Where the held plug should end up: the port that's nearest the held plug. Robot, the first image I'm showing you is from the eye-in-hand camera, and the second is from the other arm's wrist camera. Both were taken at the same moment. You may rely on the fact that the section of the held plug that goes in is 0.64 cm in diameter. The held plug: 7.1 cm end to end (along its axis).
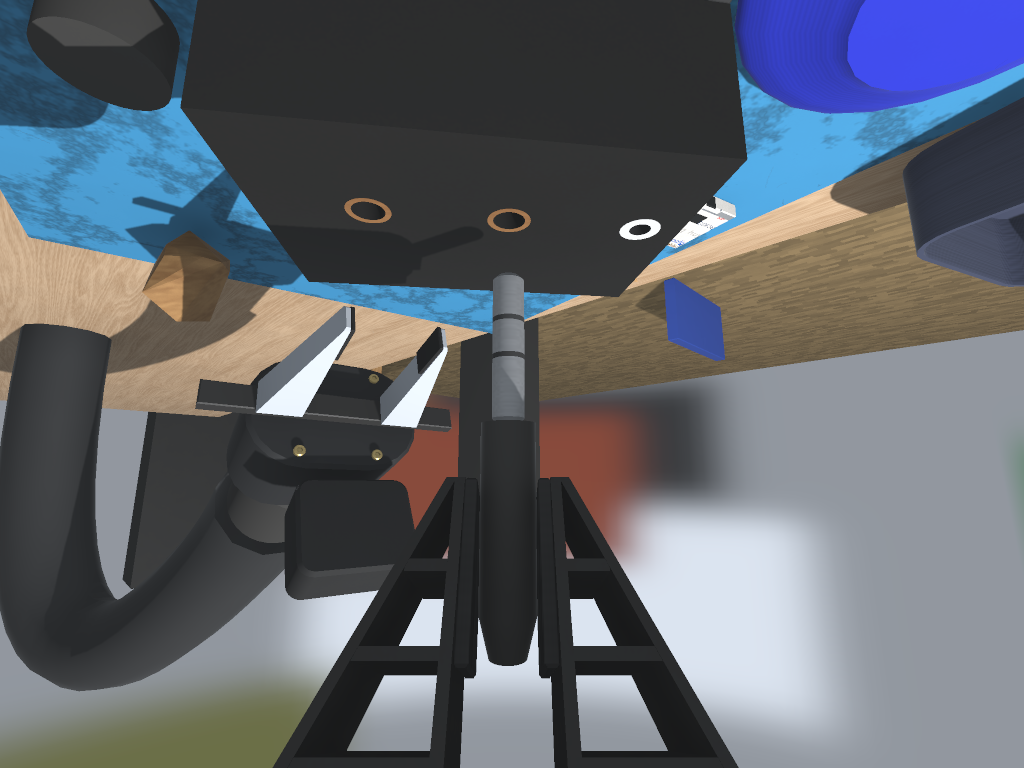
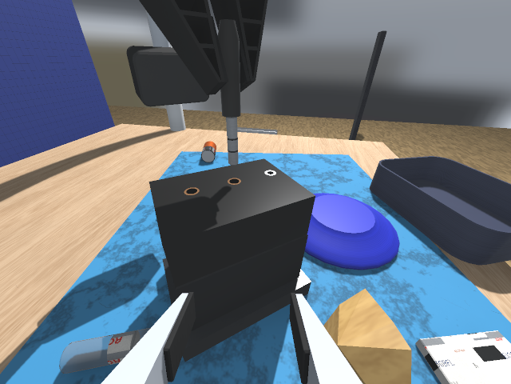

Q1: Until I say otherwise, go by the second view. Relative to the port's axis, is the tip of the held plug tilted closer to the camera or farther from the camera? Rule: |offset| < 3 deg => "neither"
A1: neither
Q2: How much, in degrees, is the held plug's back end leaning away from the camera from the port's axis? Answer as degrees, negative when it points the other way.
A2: 0
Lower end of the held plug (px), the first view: [508, 277]
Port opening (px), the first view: [509, 220]
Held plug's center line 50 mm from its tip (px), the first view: [508, 532]
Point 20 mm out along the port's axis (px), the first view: [508, 311]
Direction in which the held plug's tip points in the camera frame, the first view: [0.00, -0.98, 0.20]
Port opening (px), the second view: [234, 181]
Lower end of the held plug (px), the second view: [233, 164]
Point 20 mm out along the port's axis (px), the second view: [233, 153]
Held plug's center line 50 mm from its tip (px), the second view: [229, 74]
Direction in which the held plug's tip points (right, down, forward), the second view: [-0.01, 0.84, 0.54]
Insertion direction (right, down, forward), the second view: [-0.02, 0.84, 0.55]
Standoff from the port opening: 12.6 mm
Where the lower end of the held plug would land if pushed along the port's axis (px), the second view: [234, 181]
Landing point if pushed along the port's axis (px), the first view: [508, 220]
